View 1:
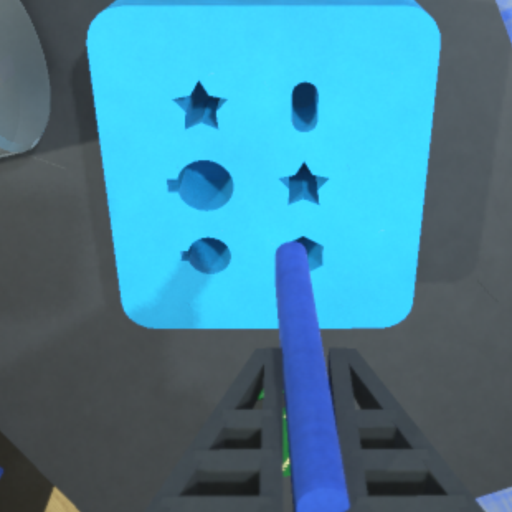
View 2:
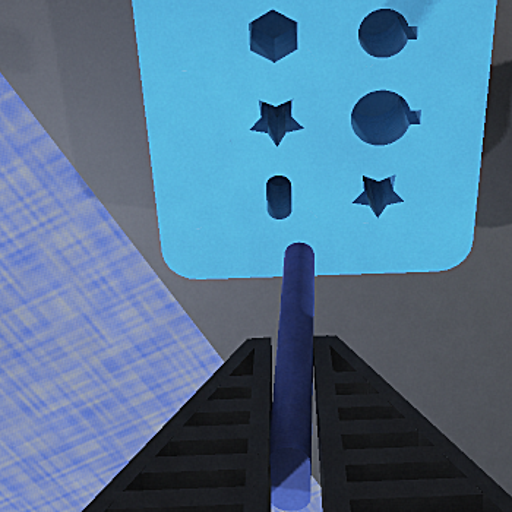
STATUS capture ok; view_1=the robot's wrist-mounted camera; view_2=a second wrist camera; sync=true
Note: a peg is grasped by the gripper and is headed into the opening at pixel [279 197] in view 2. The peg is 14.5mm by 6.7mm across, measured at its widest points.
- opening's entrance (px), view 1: [304, 107]
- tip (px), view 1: [290, 270]
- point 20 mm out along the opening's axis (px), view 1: [307, 133]
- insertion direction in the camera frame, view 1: [0.00, -0.42, 0.91]
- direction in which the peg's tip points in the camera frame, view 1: [-0.06, -0.42, 0.90]
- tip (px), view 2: [299, 269]
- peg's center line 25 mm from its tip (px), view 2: [296, 343]
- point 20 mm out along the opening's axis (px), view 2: [279, 233]
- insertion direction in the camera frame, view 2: [-0.04, -0.46, 0.89]
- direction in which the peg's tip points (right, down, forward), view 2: [0.02, -0.46, 0.89]
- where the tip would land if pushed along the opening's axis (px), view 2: [294, 152]
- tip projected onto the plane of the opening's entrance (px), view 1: [288, 155]

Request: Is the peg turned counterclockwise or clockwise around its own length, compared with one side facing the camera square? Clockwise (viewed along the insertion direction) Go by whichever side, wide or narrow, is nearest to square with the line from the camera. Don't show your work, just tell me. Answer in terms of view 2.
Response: counterclockwise

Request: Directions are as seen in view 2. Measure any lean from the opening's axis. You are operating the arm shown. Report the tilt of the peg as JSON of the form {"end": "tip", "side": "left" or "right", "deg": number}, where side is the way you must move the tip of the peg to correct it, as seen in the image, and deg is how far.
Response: {"end": "tip", "side": "left", "deg": 3}

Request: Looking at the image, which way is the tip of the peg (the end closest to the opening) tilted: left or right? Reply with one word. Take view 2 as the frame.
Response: right

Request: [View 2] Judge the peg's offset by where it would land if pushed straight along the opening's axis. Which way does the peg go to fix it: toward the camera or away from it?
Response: Away from the camera, 15 mm.

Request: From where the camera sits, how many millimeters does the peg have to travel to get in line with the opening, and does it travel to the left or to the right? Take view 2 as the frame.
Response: 5 mm, to the left

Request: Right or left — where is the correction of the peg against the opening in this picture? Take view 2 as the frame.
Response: Left
